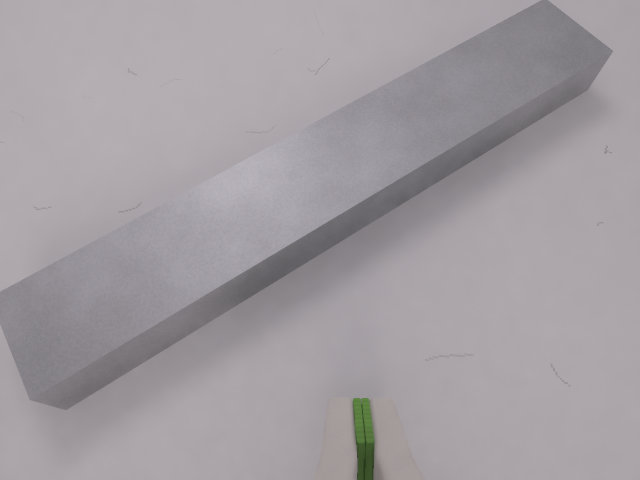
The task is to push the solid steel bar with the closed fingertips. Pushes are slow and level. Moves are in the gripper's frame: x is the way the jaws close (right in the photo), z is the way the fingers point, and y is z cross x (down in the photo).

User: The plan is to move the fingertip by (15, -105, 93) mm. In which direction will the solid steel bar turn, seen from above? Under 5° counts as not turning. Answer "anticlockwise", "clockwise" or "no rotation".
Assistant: anticlockwise

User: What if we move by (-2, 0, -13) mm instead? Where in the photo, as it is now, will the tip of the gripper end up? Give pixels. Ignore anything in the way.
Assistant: (355, 445)
